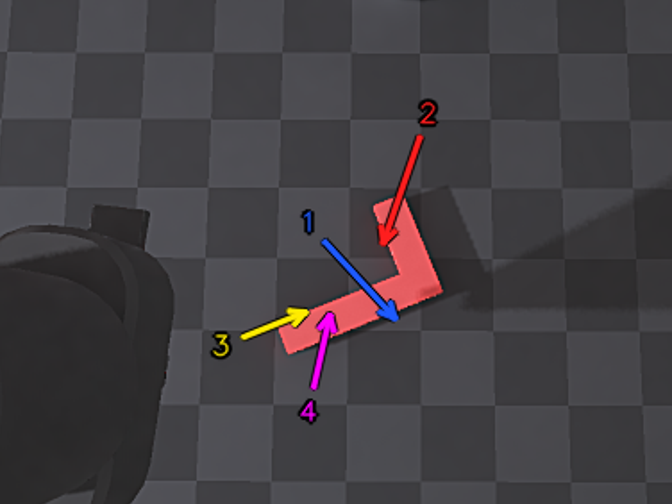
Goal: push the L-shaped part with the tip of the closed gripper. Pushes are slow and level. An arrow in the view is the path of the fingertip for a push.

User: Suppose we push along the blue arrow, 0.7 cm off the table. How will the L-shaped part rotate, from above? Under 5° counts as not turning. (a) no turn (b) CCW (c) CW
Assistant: b
